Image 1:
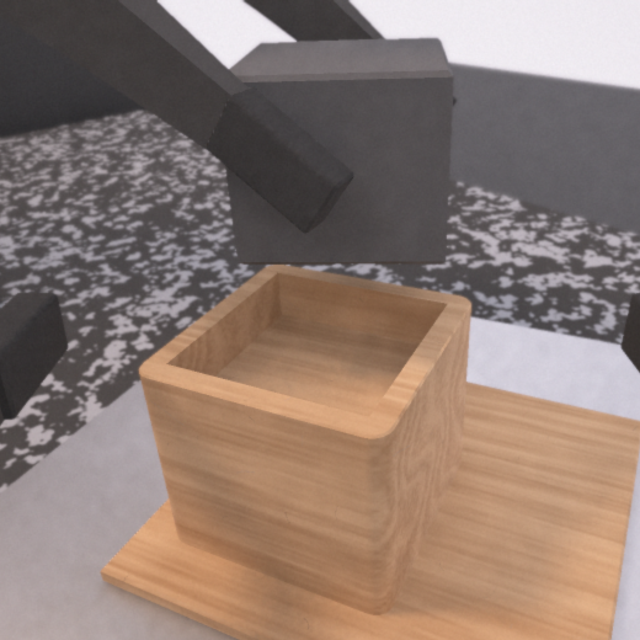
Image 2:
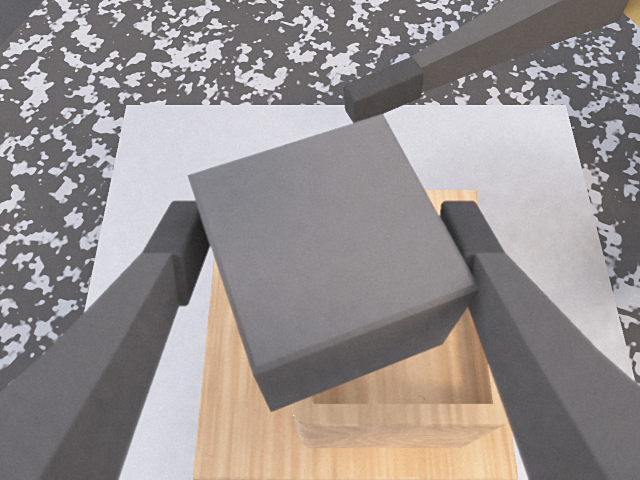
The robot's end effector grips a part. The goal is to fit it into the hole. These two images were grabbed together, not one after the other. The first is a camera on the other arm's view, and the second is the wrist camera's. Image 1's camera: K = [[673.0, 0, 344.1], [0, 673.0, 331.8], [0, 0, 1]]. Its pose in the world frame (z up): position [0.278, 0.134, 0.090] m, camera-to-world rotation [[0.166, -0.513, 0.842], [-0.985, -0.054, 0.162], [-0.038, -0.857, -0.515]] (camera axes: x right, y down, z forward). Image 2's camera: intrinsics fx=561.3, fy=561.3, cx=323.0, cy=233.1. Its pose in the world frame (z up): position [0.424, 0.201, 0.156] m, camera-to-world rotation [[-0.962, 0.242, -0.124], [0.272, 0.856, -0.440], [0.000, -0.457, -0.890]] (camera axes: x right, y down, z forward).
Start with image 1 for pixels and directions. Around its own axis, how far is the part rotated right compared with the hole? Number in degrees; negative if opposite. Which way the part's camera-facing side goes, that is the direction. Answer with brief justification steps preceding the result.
Across its lower end, its midline runs from (261, 227) to (436, 225)
Matched to the hole, that would run from (272, 215) to (431, 238)
So it's rolled about 21° right
Answer: 21

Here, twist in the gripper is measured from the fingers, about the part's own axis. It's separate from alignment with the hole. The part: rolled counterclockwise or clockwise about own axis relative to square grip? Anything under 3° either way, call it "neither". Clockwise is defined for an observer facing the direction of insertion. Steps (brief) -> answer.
Across its lower end, its midline runs from (261, 227) to (436, 225)
Square in the fingers, that would run from (272, 215) to (431, 238)
So it's rolled about 21° counterclockwise
Answer: counterclockwise

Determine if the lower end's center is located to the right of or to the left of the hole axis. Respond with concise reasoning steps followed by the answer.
Lower end at (347, 226), hole at (315, 332)
Gap along the axis ≈ 16.0 mm
Pushed straight in, it lands at (350, 292)
Its miss has a component of 36.9 px right
Scale that way ≈ 4.64 px/mm
Offset = 36.9 / 4.64 = 8.0 mm
Answer: right

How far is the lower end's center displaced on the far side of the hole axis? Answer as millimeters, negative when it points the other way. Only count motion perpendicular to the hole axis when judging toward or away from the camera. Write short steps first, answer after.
Image 1: lower end at (347, 226), hole at (315, 332)
Image 2: lower end at (325, 297), hole at (397, 317)
Let g be the gap along the axis, d the offset away from image 1's camera, and s the offset to the right in image 1
s ≈ 8.0 mm
In image 1 it looks 22.0 mm out along the axis: 0.86 g + 0.51 d - 0.02 s = 22.0
In image 2 it looks -1.6 mm out along the axis: 0.34 g - 0.72 d + 0.61 s = -1.6
Solving: g = 16.0 mm, d = 16.5 mm
Answer: 16.5

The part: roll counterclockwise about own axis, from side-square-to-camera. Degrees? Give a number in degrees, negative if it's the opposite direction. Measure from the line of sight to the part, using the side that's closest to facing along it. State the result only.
-5
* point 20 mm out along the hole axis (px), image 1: (309, 241)
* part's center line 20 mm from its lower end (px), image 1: (344, 132)
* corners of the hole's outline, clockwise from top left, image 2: (313, 242), (471, 242), (493, 404), (312, 404)
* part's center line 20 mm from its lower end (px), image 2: (325, 261)
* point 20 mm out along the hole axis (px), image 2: (408, 288)
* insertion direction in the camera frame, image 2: [0.00, 0.46, 0.89]
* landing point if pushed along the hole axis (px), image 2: (325, 319)
